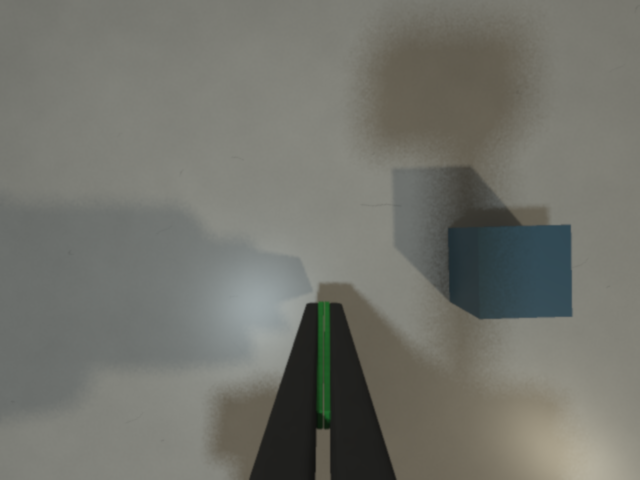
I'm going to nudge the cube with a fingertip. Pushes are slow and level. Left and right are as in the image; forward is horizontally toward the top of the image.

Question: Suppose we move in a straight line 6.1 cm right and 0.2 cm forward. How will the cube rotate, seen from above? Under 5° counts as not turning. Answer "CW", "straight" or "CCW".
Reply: CCW

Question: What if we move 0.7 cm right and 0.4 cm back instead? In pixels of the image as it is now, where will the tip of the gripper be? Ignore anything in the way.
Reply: (345, 321)

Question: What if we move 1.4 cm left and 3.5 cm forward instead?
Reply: (280, 203)
